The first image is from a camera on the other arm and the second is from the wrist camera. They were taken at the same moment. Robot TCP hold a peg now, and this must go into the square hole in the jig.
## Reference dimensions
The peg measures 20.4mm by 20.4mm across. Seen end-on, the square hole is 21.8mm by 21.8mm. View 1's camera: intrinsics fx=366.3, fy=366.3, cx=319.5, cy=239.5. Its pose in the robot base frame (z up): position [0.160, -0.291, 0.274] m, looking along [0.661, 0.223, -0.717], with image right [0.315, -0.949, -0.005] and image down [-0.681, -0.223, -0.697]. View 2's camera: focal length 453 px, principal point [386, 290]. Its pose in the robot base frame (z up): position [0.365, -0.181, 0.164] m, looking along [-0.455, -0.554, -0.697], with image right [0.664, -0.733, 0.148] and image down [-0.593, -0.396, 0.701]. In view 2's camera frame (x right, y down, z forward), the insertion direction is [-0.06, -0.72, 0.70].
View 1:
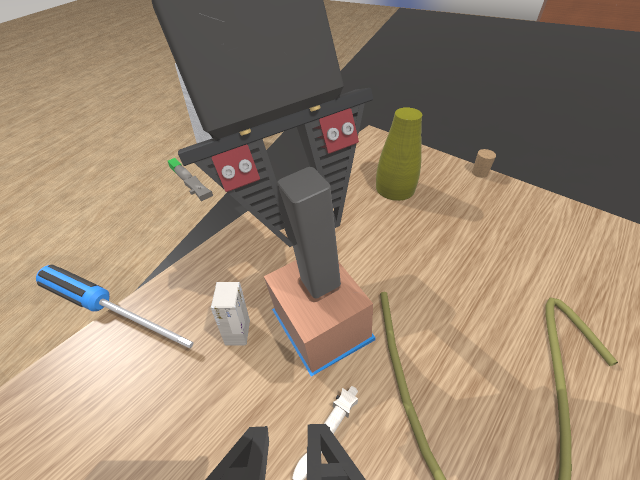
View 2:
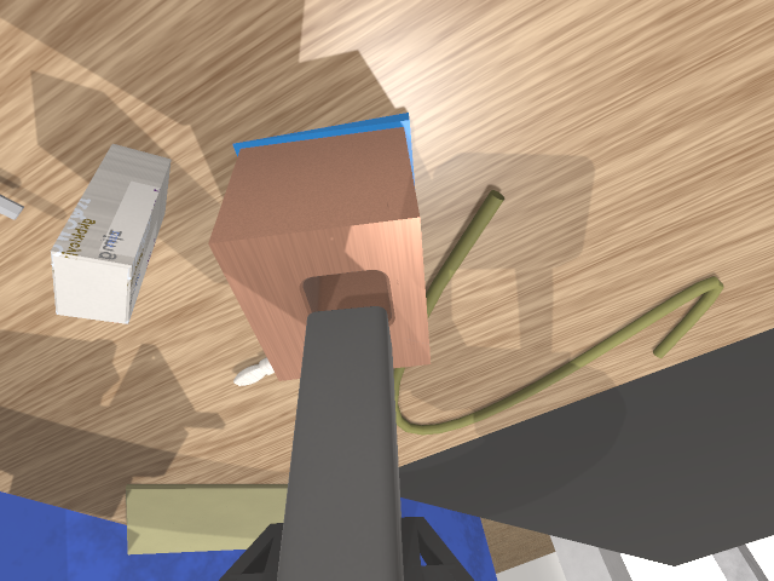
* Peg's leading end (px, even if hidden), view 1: [320, 281]
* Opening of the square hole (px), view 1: [318, 283]
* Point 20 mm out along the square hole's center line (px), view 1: [315, 265]
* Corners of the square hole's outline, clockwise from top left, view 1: [296, 279], [324, 265], [341, 287], [312, 303]
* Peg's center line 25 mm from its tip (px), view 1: [316, 257]
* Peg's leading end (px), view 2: [351, 332]
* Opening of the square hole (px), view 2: [349, 304]
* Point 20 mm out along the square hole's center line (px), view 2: [349, 365]
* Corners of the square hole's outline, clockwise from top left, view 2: [299, 280], [384, 270], [393, 325], [318, 334]
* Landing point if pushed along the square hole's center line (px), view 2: [351, 313]
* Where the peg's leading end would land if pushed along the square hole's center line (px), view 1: [321, 287]

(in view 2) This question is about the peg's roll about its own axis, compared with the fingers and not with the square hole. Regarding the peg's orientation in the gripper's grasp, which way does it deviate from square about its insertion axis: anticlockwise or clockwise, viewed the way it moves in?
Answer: Anticlockwise

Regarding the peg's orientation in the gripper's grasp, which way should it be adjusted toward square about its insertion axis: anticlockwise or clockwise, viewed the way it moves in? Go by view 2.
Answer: Clockwise

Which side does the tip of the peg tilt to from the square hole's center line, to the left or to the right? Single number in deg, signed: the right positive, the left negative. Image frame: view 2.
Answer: 1.2

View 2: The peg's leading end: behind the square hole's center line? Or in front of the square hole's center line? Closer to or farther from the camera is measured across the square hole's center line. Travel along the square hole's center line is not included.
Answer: Behind

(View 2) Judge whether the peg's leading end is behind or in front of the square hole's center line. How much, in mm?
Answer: 4 mm behind

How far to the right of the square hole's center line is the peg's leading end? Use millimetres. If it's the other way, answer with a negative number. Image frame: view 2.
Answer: 1

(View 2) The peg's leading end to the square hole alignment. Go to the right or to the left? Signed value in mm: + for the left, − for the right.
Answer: 1
